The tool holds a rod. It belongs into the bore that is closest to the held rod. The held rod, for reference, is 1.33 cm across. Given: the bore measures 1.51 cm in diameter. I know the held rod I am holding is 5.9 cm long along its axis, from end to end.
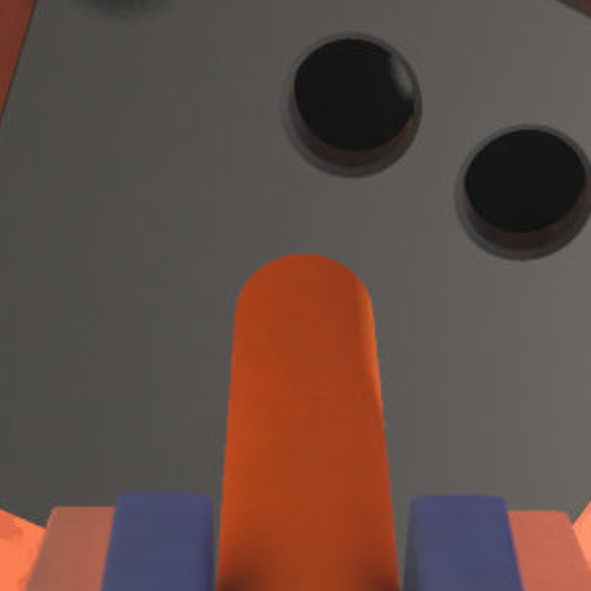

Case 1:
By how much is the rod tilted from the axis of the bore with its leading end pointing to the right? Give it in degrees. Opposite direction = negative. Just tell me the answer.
-7
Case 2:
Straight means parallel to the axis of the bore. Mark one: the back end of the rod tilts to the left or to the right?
right
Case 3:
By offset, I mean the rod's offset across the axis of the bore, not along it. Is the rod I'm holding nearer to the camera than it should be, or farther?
It's farther than it should be.
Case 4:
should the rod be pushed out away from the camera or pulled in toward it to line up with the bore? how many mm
pulled in toward the camera, 5.3 mm
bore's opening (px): [350, 107]
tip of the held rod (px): [303, 319]
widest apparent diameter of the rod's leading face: 138 px
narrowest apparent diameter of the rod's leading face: 125 px
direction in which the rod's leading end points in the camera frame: [0.00, -0.64, 0.77]
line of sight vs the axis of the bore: 19°
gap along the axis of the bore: 44.8 mm
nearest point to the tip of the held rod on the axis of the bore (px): [304, 265]
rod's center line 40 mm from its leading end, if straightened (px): [238, 562]
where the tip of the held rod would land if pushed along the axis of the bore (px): [348, 153]
